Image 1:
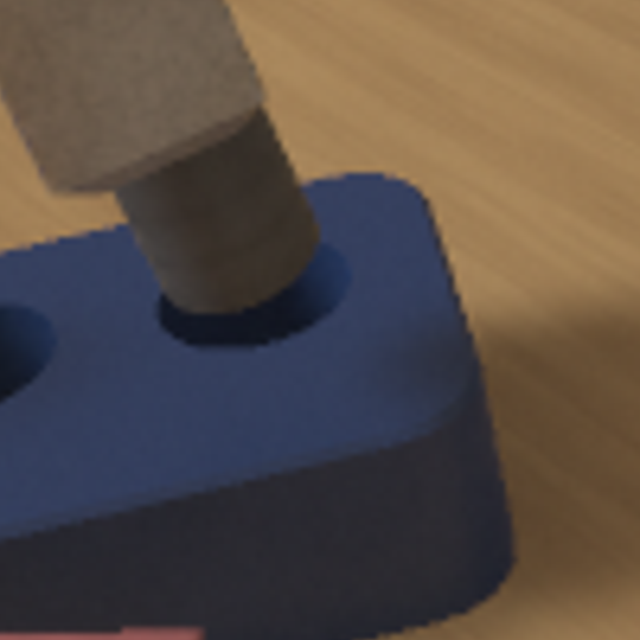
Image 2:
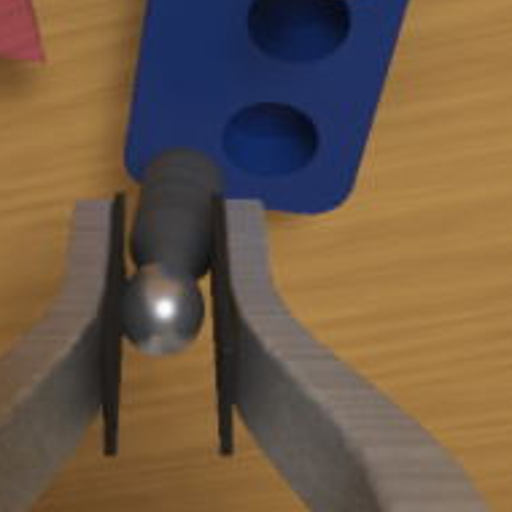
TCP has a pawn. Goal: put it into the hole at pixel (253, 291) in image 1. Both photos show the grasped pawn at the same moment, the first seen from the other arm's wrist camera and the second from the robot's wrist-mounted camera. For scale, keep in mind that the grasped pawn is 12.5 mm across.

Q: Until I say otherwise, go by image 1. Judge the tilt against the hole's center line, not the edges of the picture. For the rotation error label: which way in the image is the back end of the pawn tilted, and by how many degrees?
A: Left, 10°

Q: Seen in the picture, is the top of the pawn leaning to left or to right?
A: left

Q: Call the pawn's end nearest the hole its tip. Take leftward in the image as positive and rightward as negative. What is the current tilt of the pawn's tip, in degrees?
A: -10°

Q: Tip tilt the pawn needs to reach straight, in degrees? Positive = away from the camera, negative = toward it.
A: -4°

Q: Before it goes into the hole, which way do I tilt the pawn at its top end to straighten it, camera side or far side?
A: Far side

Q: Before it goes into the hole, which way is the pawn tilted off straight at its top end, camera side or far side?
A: Camera side

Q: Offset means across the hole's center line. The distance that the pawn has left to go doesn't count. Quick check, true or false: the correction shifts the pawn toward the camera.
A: False

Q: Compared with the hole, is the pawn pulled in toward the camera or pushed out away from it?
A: Pulled in
